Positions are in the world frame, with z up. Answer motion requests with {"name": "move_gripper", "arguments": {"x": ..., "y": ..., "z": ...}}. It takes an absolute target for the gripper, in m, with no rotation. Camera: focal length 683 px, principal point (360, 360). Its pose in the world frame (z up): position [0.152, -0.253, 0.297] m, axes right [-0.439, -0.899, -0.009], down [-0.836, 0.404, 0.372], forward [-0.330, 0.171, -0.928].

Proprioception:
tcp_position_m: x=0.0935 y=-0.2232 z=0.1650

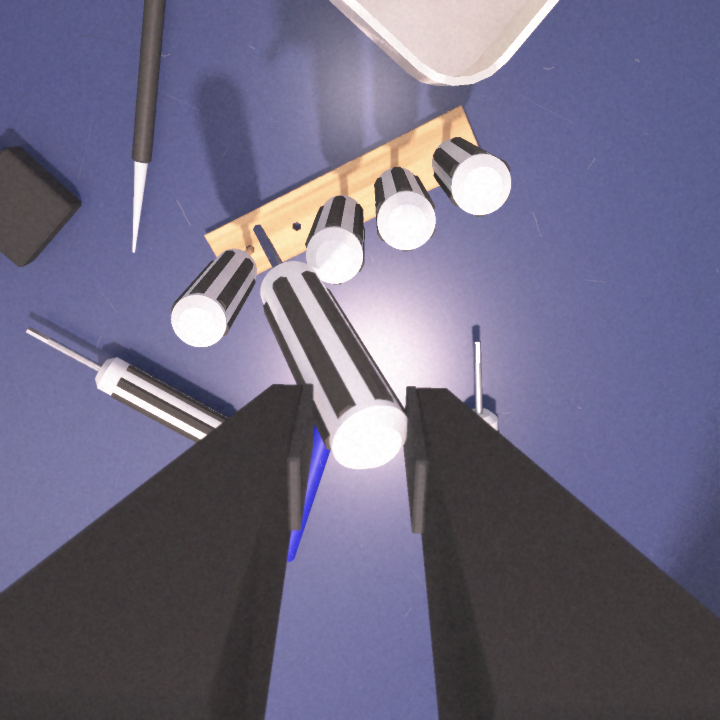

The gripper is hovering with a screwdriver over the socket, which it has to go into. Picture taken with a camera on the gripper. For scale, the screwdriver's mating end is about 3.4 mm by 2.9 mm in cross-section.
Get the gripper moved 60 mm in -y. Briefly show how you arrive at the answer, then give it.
Now at x=0.0935 y=-0.2232 z=0.1650
Move by x=0.0000 y=-0.0600 z=0.0000
x: 0.0935 + 0.0000 = 0.0935
y: -0.2232 - 0.0600 = -0.2832
z: 0.1650 + 0.0000 = 0.1650
Final answer: {"name": "move_gripper", "arguments": {"x": 0.0935, "y": -0.2832, "z": 0.1650}}
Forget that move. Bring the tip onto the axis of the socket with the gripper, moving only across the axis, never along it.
{"name": "move_gripper", "arguments": {"x": 0.0789, "y": -0.2207, "z": 0.1650}}
